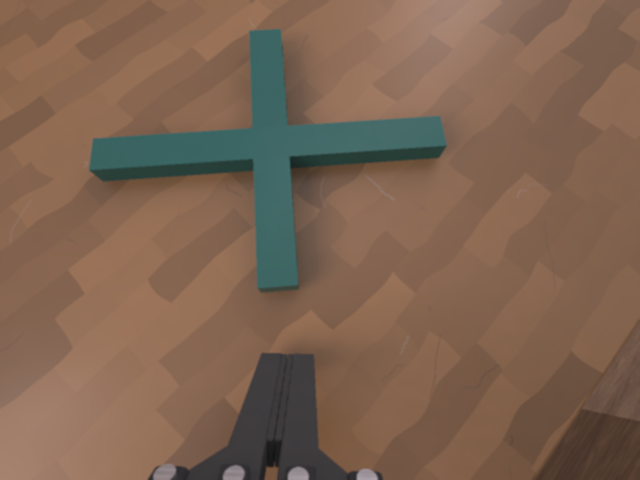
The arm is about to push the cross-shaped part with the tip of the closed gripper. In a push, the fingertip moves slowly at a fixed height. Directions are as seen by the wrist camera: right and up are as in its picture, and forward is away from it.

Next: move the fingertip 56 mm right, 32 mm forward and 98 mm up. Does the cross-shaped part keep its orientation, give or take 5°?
No

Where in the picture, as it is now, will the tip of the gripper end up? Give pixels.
(416, 122)

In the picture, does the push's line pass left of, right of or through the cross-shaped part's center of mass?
Right of it
